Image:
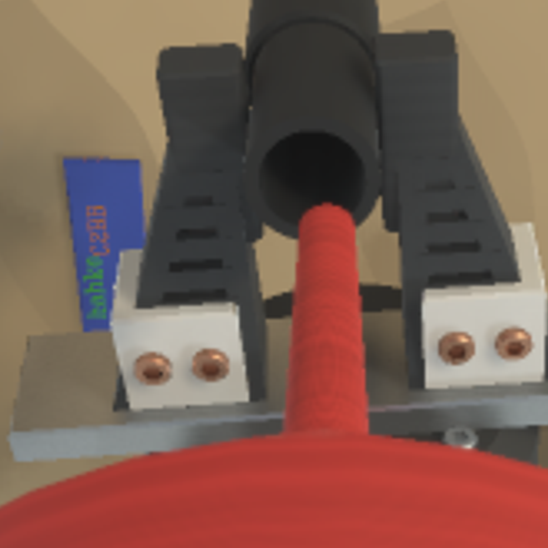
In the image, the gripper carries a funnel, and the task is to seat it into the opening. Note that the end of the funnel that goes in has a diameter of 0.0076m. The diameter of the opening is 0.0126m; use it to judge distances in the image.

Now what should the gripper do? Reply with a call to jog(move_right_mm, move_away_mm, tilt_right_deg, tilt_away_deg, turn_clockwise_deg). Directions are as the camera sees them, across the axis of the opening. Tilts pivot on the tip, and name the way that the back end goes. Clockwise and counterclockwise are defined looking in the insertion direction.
jog(-1.7, 0.8, 0, 0, 0)
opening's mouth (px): (312, 180)
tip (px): (327, 229)
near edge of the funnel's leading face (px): (327, 204)
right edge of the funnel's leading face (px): (355, 230)
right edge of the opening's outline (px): (366, 181)
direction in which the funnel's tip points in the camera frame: [-0.05, -0.58, 0.81]
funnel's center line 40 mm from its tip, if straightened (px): (328, 453)
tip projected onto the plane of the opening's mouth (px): (326, 174)
